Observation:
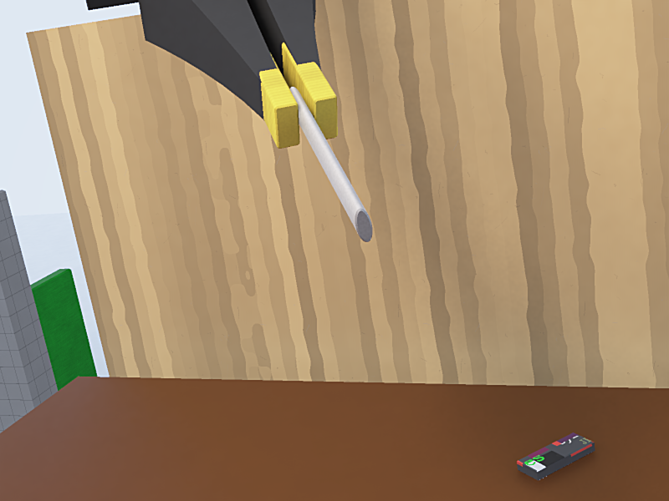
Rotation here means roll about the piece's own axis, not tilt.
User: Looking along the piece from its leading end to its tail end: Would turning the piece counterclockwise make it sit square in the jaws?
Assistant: No
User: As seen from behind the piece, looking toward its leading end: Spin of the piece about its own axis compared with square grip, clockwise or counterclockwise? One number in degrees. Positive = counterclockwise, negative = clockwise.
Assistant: -12
